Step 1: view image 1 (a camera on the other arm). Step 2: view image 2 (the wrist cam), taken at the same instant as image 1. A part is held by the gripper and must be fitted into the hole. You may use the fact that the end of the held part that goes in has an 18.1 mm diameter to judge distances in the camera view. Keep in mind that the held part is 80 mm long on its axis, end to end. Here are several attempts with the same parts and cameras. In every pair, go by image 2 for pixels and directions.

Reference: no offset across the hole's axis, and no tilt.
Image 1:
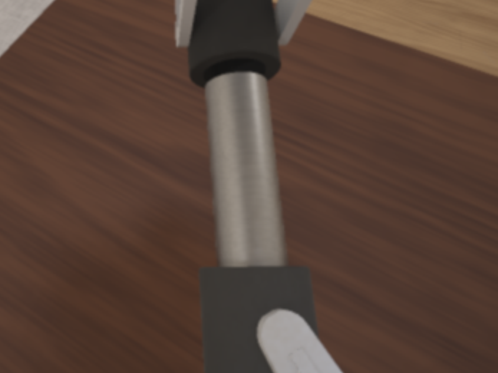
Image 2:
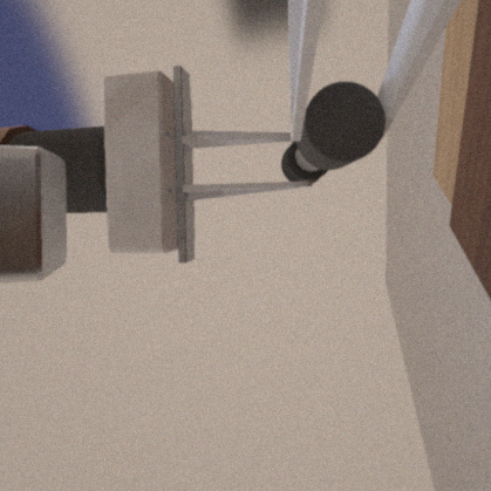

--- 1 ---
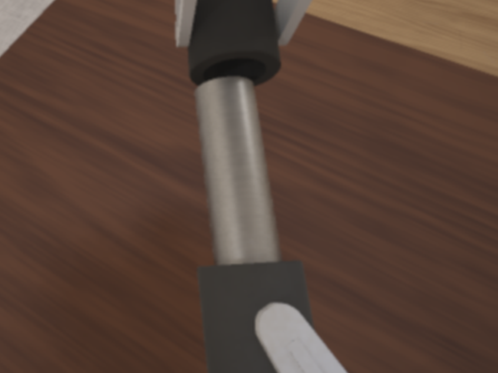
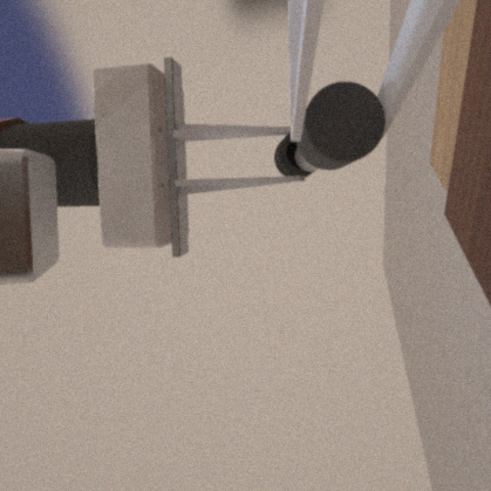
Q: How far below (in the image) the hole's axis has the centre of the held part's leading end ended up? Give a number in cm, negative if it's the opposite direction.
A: 0.2
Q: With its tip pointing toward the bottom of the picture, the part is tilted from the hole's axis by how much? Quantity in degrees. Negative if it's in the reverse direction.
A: 3
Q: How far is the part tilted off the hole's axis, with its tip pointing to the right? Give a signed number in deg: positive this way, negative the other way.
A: 0
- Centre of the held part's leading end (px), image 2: (311, 155)
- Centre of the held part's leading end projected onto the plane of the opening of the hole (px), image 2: (310, 156)
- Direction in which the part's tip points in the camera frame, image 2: [0.02, -0.01, 1.00]
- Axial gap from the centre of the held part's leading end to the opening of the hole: 0.3 cm
